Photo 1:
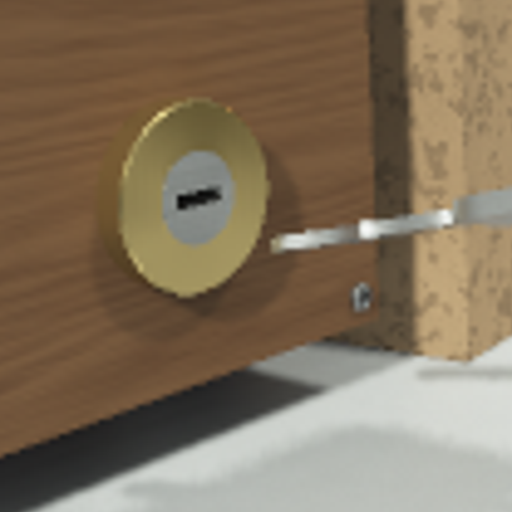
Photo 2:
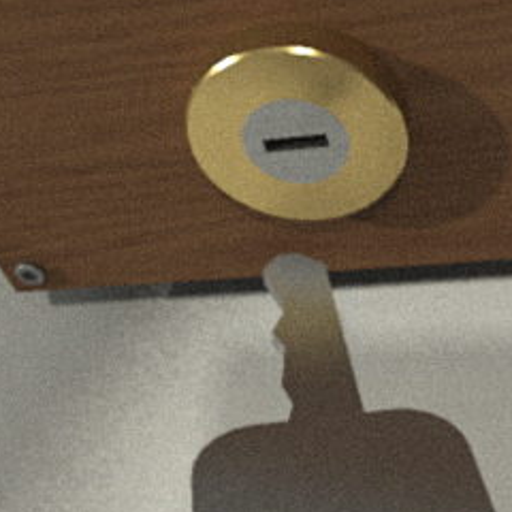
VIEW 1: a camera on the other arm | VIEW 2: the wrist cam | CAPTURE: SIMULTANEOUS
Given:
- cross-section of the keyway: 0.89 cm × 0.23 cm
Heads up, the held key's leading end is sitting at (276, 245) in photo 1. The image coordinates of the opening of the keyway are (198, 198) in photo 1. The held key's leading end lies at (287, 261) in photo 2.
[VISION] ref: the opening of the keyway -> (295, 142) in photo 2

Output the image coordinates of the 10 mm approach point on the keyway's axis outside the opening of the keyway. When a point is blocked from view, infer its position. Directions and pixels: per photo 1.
(243, 205)
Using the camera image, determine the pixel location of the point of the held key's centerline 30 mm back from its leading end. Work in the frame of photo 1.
(465, 216)
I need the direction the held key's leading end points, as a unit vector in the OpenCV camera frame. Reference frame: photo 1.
[-0.89, 0.12, 0.44]
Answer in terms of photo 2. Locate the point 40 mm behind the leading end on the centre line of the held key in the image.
(336, 485)
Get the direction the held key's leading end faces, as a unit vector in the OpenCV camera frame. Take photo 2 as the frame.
[-0.18, -0.58, 0.80]
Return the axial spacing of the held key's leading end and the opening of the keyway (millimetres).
16.6 mm
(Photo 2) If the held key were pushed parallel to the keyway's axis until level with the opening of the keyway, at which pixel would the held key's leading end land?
(303, 171)
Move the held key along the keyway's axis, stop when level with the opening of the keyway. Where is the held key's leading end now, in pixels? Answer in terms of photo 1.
(199, 231)
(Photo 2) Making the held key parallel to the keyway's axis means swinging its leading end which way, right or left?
right
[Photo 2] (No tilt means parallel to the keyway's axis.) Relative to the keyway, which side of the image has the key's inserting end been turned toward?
Left
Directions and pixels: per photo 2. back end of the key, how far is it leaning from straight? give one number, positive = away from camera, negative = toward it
-17.9°
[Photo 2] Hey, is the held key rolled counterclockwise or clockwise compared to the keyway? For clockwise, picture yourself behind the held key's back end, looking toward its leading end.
clockwise
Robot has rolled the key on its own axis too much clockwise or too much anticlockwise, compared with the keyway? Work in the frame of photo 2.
clockwise
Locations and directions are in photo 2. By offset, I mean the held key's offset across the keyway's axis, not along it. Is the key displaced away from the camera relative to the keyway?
Yes
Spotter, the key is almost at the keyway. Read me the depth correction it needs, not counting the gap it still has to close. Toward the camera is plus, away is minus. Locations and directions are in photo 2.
+4.9 mm
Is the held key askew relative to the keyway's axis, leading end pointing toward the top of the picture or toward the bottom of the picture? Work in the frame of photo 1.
down
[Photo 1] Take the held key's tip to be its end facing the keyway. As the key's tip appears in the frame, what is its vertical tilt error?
Tip tilted down
